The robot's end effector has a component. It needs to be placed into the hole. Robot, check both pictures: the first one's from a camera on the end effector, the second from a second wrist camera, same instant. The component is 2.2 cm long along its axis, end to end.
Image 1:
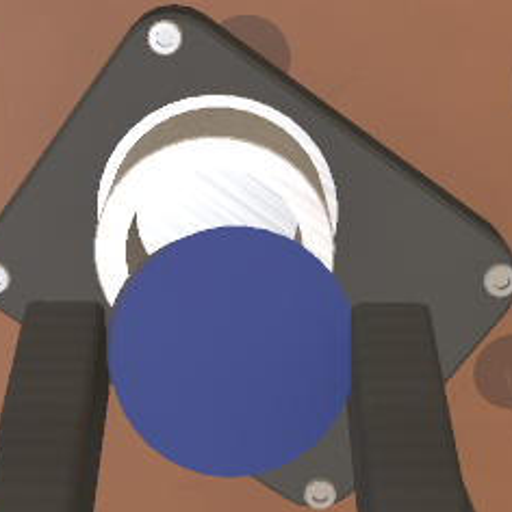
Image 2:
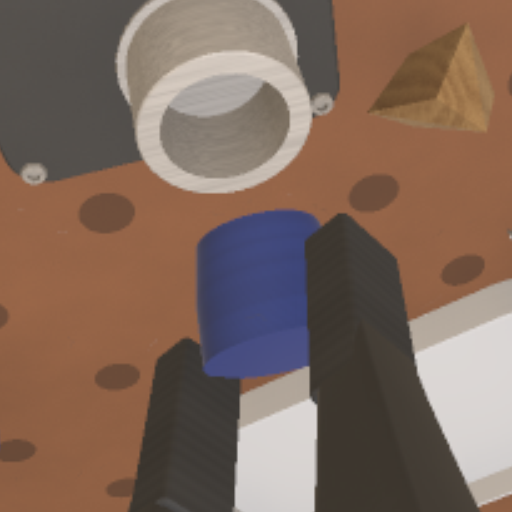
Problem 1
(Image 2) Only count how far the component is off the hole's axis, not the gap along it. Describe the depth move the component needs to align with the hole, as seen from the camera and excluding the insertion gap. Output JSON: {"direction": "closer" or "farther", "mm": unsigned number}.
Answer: {"direction": "farther", "mm": 1.3}

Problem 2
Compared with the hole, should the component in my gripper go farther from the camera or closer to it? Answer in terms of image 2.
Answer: It should go farther from the camera.

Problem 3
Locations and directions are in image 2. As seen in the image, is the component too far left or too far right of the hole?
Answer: Too far right

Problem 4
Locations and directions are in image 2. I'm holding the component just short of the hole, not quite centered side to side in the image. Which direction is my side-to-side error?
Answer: Rightward.

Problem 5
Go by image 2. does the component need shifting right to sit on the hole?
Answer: no

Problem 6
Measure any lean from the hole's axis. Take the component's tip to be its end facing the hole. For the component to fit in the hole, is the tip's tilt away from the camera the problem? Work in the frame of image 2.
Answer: No
